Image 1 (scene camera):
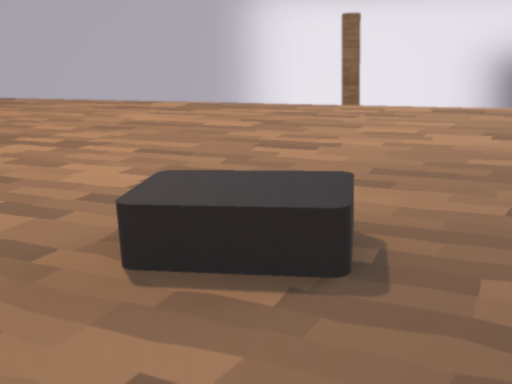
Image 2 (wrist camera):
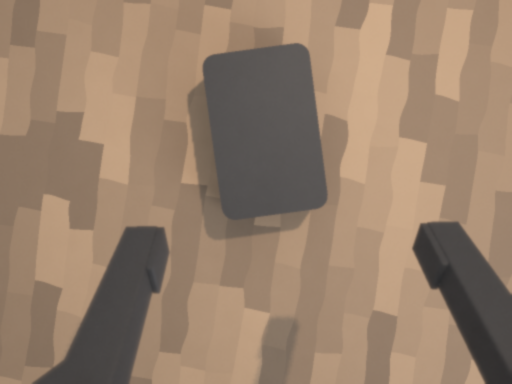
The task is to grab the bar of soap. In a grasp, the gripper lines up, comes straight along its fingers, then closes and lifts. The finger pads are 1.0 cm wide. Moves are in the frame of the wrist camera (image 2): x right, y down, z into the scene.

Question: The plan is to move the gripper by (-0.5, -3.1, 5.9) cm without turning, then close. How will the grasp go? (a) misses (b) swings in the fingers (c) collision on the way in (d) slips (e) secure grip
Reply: a

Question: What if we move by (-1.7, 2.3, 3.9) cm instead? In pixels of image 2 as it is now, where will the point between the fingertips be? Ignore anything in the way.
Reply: (238, 284)

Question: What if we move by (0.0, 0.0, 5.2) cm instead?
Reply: (279, 222)

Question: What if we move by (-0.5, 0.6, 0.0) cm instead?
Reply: (273, 257)

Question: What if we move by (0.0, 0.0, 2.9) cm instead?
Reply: (283, 227)

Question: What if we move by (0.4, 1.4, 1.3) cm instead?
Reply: (301, 275)

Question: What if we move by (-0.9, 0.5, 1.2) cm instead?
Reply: (258, 248)

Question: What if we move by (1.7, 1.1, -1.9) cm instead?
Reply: (369, 291)
